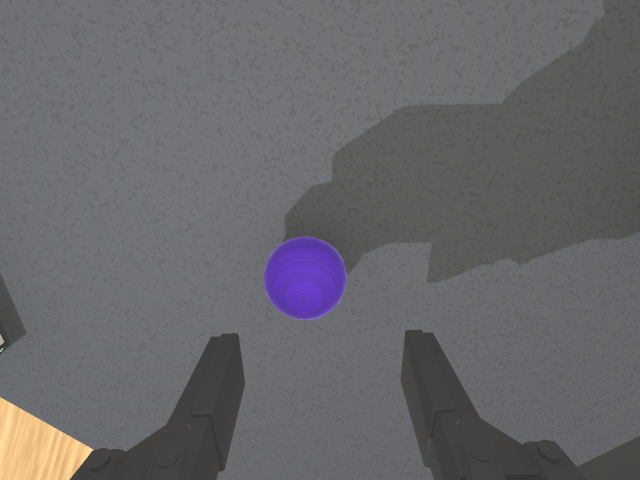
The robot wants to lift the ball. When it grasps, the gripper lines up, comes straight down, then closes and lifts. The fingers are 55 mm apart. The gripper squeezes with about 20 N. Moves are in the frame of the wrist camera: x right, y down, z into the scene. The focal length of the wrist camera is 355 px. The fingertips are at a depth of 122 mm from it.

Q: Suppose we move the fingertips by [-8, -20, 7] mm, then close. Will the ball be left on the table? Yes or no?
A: Yes
